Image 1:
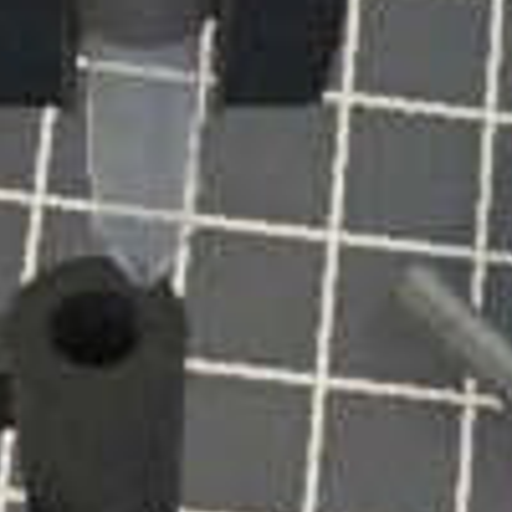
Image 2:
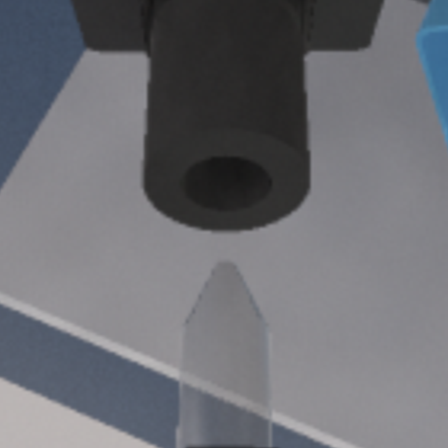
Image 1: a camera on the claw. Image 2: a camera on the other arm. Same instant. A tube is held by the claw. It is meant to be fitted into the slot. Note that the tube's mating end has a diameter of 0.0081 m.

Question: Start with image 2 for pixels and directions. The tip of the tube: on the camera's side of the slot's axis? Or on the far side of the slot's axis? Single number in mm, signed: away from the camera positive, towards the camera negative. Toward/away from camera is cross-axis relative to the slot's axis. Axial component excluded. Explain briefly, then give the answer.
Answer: Image 2: tip at (225, 266), slot at (226, 184)
Image 1: tip at (143, 278), slot at (96, 327)
Let g be the gap along the axis, d the offset away from image 2's camera, and s the offset to the right in image 2
s ≈ 0.0 mm
In image 2 it looks 7.7 mm out along the axis: 0.8 g + 0.6 d = 7.7
In image 1 it looks 4.1 mm across the axis (right is positive): 1.0 d + 0.02 s = 4.1
Solving: g = 6.6 mm, d = 4.1 mm
Answer: 4.1
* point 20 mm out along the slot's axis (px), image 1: (89, 166)
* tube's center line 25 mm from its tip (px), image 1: (144, 47)
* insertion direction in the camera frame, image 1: [0.02, 0.53, 0.85]
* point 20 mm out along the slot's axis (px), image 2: (225, 375)
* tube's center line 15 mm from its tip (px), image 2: (225, 412)
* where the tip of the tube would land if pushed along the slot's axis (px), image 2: (226, 209)
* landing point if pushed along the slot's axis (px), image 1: (143, 326)
